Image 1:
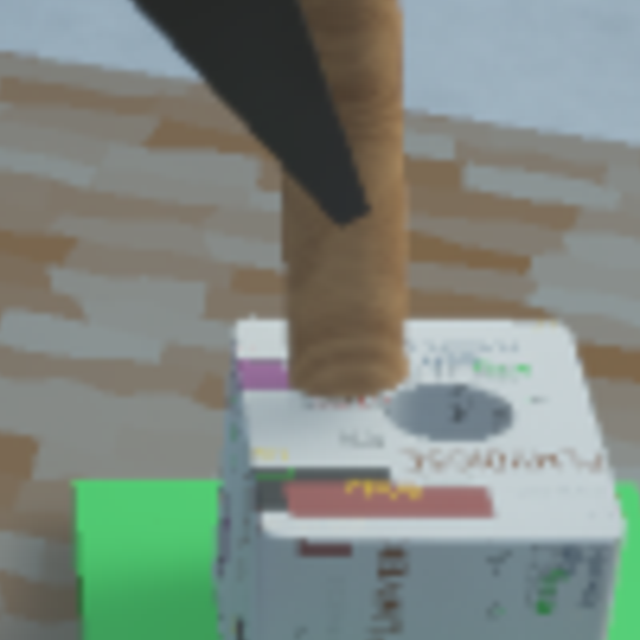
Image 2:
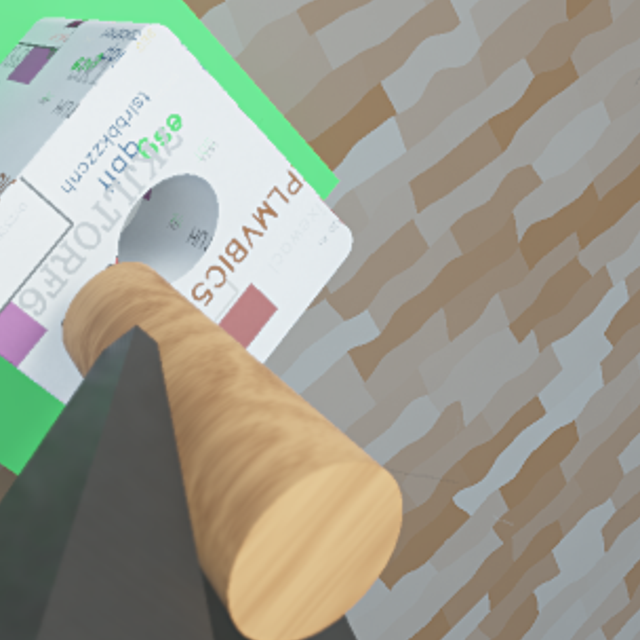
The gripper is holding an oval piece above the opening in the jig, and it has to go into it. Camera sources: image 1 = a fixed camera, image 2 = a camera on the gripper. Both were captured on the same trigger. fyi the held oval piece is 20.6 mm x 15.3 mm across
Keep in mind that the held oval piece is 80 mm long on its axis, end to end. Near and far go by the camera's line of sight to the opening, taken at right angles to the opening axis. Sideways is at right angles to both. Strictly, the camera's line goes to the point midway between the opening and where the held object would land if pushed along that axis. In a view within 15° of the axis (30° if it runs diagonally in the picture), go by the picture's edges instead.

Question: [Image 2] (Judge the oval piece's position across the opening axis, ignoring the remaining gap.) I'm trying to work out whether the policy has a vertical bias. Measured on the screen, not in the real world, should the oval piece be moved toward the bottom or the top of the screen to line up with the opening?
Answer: Top

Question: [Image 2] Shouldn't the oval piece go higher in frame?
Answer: Yes

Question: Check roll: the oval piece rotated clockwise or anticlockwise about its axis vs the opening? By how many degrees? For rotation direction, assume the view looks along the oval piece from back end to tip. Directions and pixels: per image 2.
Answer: 0 degrees

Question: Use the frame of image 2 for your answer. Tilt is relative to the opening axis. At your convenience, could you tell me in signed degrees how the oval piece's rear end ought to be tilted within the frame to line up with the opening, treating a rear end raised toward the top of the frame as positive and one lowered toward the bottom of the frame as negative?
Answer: +4°

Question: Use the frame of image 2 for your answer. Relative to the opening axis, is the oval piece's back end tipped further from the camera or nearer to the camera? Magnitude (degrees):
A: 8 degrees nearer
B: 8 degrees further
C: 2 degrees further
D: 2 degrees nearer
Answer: A

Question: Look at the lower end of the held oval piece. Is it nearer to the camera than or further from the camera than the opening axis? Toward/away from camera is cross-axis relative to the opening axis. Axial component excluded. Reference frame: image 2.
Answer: nearer

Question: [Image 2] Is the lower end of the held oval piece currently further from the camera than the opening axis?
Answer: no

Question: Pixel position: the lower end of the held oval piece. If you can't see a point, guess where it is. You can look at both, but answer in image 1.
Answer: (347, 377)

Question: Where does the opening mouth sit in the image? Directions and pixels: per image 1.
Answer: (449, 412)

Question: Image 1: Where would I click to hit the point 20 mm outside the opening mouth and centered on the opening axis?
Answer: (462, 316)

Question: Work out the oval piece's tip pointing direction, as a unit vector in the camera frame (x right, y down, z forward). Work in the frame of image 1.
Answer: [0.04, 0.89, 0.45]

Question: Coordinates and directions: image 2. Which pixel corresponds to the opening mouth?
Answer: (169, 231)

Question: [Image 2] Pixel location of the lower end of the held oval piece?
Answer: (113, 314)

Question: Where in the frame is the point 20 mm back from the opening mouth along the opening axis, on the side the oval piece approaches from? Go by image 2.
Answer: (224, 257)

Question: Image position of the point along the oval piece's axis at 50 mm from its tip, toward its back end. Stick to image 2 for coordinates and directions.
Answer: (212, 430)

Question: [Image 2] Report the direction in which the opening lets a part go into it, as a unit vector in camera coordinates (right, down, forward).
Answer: [-0.45, -0.24, 0.86]

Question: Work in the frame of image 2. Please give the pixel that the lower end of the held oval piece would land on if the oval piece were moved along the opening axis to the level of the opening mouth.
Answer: (99, 304)

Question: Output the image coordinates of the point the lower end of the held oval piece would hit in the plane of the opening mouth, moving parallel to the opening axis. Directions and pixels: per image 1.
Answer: (344, 406)

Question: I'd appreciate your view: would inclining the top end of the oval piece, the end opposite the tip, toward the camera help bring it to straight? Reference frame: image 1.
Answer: Yes

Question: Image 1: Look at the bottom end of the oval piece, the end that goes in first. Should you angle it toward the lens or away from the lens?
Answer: away

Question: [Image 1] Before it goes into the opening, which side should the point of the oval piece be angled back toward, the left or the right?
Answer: It should be angled back toward the left.

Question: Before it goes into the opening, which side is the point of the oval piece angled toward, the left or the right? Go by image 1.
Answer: It's angled toward the right.
